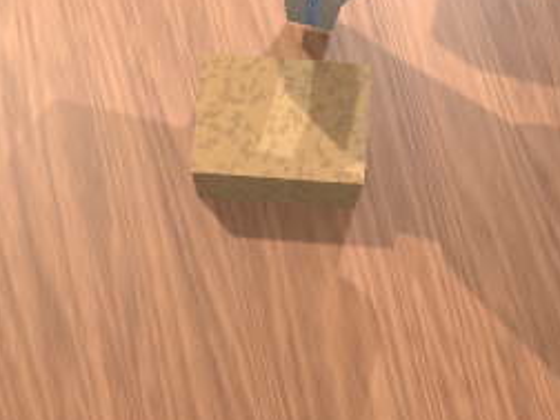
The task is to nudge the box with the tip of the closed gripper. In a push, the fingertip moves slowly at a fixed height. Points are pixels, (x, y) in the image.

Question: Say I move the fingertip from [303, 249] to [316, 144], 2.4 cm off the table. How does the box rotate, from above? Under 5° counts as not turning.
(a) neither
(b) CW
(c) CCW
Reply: c
